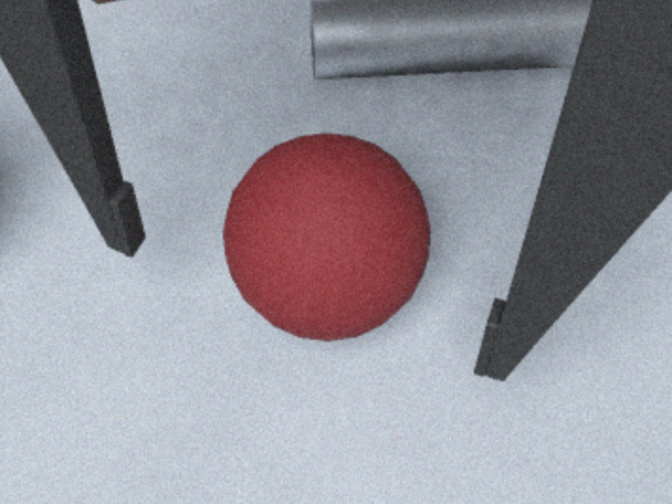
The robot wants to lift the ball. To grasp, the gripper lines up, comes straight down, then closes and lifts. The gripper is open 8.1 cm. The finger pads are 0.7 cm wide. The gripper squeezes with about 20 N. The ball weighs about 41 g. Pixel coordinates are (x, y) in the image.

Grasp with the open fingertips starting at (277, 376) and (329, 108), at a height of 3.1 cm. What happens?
It's held firmly, and lifts cleanly.
